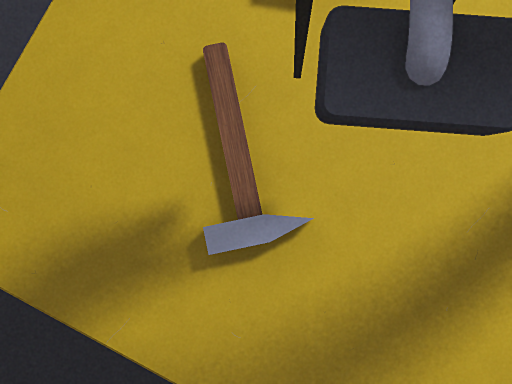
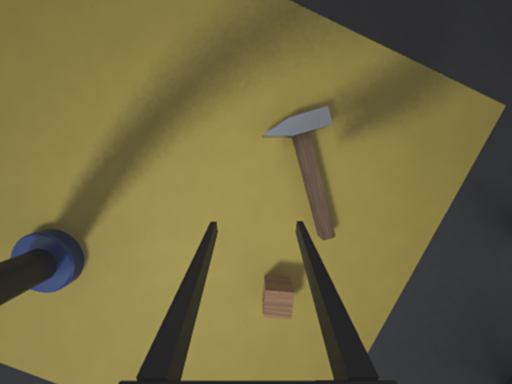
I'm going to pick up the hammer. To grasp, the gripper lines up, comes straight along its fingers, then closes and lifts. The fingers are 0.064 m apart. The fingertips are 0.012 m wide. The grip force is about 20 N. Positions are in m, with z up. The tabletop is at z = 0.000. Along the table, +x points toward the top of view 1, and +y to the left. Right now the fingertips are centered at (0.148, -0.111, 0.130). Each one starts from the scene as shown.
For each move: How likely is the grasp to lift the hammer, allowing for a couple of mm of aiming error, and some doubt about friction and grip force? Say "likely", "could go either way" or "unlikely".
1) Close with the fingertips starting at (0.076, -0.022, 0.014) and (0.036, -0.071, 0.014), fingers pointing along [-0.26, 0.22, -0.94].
could go either way
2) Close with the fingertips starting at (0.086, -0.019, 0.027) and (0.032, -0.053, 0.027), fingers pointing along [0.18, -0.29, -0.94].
unlikely
